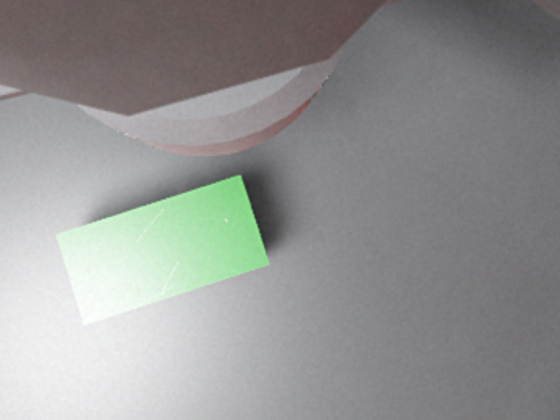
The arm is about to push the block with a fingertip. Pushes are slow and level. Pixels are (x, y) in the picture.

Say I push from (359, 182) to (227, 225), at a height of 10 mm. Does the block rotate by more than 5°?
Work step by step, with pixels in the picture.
In the picture, it goes mostly left.
The center of mass is at (168, 245).
The push's line passes through the center of mass.
Pushing left, through the center of mass, slides it with almost no turn.
Answer: No.
